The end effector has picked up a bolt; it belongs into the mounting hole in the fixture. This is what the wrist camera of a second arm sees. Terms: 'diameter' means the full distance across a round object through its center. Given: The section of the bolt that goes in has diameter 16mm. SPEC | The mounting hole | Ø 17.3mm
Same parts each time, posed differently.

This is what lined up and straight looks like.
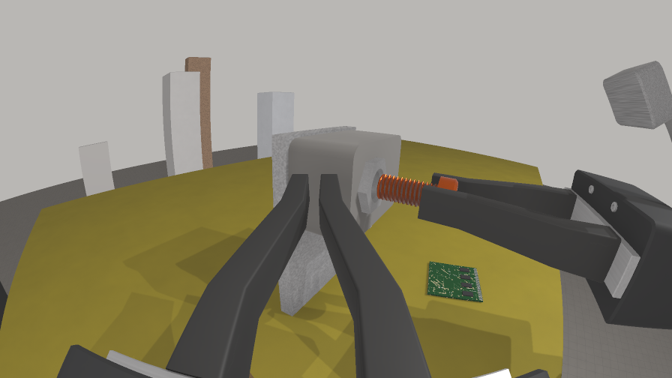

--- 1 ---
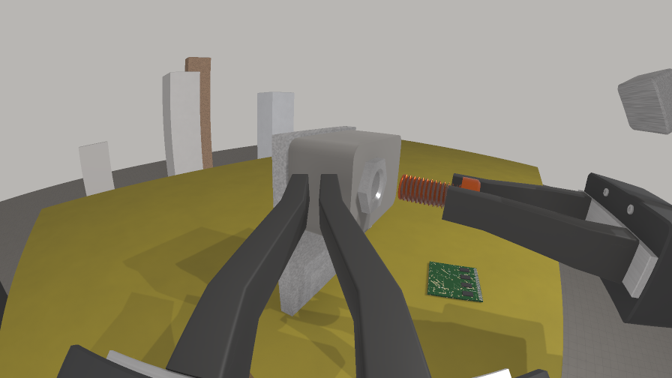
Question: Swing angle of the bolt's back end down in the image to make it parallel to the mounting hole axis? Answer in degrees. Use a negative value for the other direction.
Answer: 0

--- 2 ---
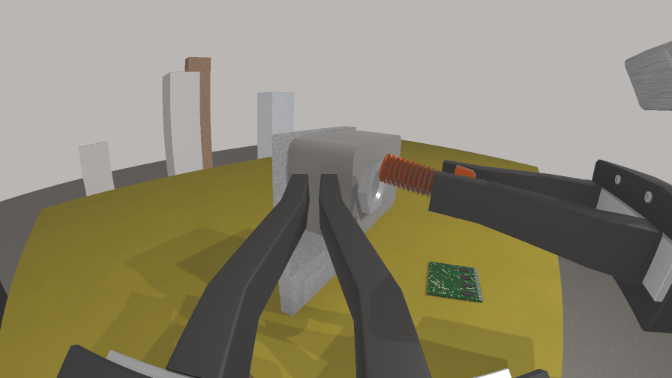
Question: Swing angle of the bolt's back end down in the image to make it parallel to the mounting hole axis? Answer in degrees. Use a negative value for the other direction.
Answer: -8

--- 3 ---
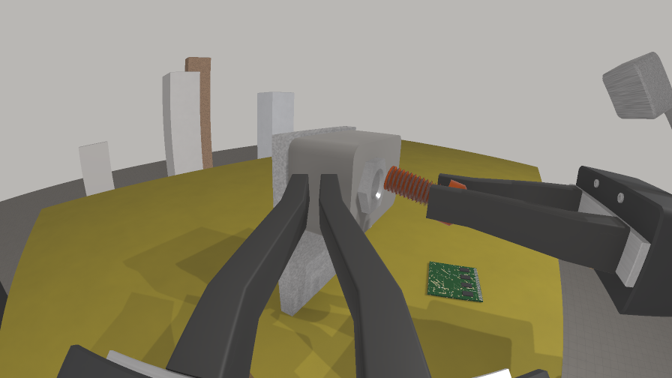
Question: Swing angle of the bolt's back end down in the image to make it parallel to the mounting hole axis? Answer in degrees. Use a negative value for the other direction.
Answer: -11

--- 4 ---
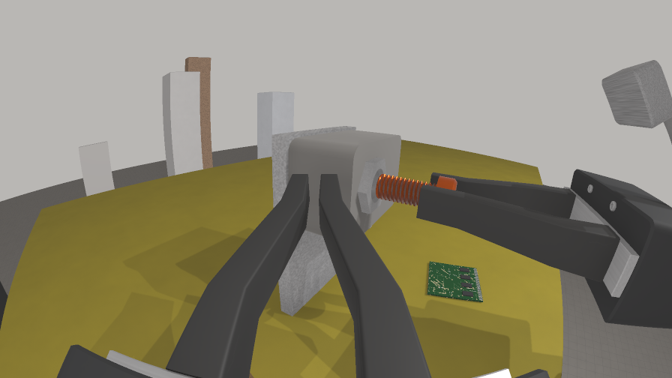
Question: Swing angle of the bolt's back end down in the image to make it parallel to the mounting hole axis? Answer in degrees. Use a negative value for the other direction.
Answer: 0

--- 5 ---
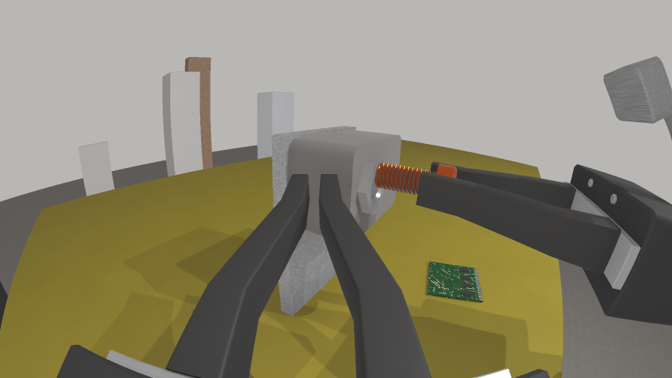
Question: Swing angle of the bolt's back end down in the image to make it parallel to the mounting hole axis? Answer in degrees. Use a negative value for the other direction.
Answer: 0

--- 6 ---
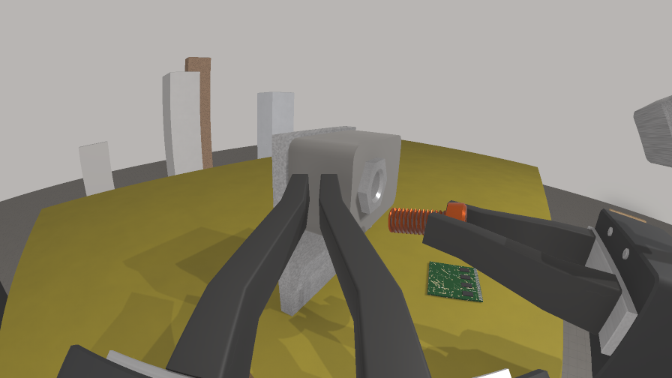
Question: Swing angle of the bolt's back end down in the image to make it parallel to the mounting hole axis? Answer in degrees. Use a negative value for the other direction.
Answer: +9

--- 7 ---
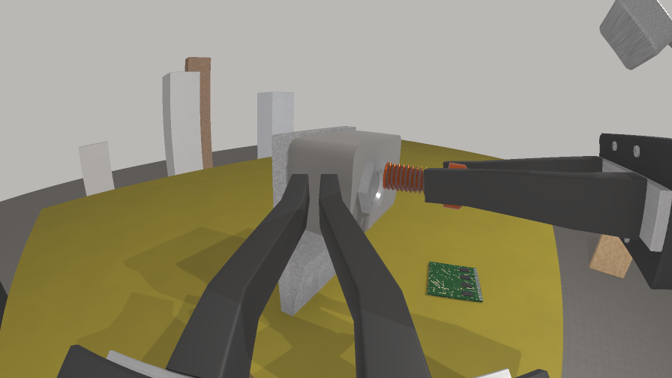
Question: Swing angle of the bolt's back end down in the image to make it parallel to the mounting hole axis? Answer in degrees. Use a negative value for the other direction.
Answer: +2
